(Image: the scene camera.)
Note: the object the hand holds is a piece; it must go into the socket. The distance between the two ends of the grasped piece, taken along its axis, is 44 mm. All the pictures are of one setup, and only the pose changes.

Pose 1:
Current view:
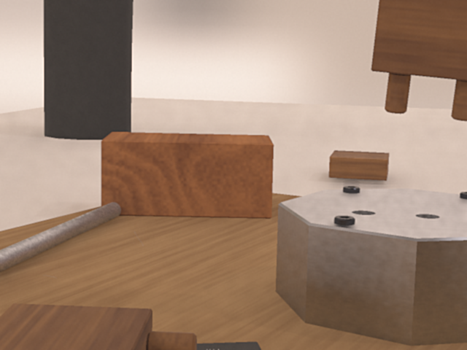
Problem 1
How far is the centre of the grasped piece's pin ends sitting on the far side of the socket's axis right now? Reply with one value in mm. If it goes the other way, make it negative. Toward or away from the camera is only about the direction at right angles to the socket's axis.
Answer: -4
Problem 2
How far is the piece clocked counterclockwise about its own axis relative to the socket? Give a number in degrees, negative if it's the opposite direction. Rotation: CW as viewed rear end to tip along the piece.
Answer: -3
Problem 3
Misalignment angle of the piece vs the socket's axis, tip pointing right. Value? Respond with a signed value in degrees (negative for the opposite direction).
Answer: -4
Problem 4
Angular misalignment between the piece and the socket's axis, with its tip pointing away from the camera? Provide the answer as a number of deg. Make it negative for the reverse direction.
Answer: 4
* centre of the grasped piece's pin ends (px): (428, 116)
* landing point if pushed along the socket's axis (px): (422, 219)

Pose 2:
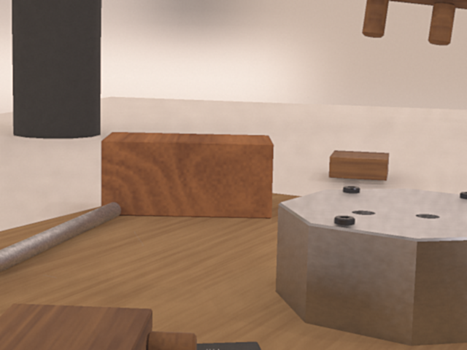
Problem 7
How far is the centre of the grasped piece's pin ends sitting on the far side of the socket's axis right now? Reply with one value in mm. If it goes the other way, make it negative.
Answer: -2
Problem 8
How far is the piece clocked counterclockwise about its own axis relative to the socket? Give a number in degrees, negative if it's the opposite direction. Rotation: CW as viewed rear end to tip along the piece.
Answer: 0
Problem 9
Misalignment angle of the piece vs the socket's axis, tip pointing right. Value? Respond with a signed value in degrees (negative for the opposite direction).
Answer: -5
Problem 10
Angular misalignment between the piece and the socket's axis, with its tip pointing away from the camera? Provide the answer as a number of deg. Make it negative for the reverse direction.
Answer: -7
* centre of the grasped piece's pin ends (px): (405, 40)
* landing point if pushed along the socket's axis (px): (396, 216)
